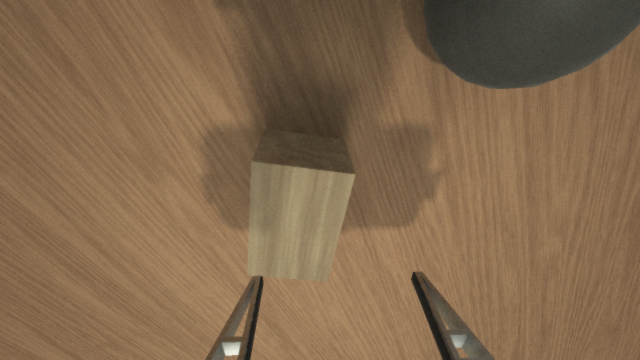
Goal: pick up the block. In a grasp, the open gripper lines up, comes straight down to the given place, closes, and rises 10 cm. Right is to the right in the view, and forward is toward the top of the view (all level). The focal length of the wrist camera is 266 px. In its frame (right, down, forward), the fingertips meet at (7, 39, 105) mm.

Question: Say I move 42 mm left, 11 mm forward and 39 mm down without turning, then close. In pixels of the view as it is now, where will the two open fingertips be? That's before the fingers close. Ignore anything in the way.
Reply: (187, 201) and (307, 199)

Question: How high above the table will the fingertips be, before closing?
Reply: 11 mm

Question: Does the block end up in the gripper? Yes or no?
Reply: No
